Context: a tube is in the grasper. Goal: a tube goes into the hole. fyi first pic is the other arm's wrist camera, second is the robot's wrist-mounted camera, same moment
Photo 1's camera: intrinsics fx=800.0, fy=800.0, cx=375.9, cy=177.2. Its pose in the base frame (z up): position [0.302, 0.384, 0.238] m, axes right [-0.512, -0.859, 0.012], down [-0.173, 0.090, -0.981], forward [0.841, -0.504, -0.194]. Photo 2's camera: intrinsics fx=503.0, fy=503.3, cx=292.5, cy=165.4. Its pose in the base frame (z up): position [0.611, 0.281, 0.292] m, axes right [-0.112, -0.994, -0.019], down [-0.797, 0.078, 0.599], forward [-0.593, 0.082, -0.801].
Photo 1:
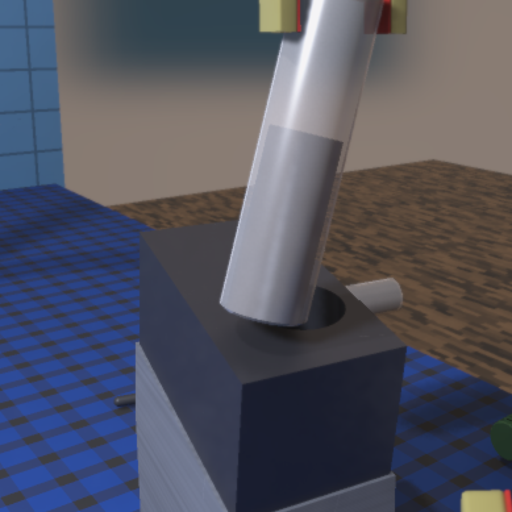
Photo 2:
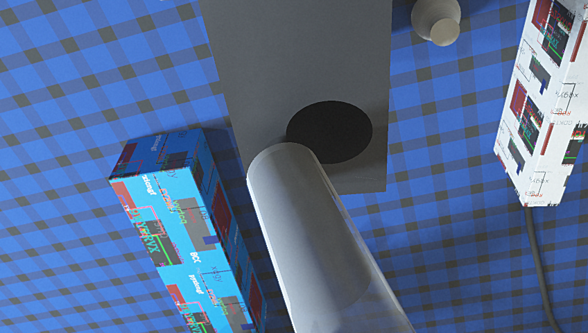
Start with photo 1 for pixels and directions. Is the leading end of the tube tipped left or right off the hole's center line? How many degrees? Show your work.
Leading end at (263, 313)
50 mm back along its center line: (303, 145)
If it were straight, that would be at (273, 149)
The difference has a component of 29.7 px right
At about 3.63 px/mm, that's 29.7 / 3.63 = 8.2 mm
Its back end leans asin(8.2 / 50) = 9° that way, so its leading end points left
Final answer: left, 9°

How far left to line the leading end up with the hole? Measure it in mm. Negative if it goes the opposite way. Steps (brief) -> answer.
Leading end at (263, 313), hole at (299, 305)
Gap along the axis ≈ 6.3 mm
Pushed straight in, it lands at (262, 332)
Its miss has a component of 35.4 px left
Scale that way ≈ 3.33 px/mm
Offset = 35.4 / 3.33 = 10.6 mm
Final answer: -10.6

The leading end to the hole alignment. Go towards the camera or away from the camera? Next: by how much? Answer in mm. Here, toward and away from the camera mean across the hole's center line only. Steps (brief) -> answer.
Photo 1: leading end at (263, 313), hole at (299, 305)
Photo 2: leading end at (282, 173), hole at (329, 134)
Let g be the gap along the axis, d the offset away from photo 1's camera, and s the offset to the right in photo 1
s ≈ -10.6 mm
In photo 1 it looks -3.0 mm out along the axis: 0.87 g + 0.49 d + 0.01 s = -3.0
In photo 2 it looks 12.1 mm out along the axis: 0.69 g - 0.66 d + 0.31 s = 12.1
Solving: g = 6.2 mm, d = -16.9 mm
Final answer: away, 16.9 mm

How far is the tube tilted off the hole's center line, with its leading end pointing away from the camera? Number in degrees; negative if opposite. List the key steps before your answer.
If it were straight, the tube would be seen about 60° from end-on
It's seen about 78° from end-on
Its back end leans 78 - 60 = 18° away from the camera, so its leading end points towards the camera
Final answer: -18

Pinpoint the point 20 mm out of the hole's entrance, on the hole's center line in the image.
(303, 247)

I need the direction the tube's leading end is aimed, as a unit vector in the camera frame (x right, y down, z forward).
[-0.23, 0.97, 0.02]

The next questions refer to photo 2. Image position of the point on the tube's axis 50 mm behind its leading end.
(327, 275)

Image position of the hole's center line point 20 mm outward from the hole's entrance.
(332, 178)

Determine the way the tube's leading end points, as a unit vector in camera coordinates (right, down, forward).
[-0.26, -0.53, 0.81]

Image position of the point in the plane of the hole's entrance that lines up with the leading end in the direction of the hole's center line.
(283, 160)

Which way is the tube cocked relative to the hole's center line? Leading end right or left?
left
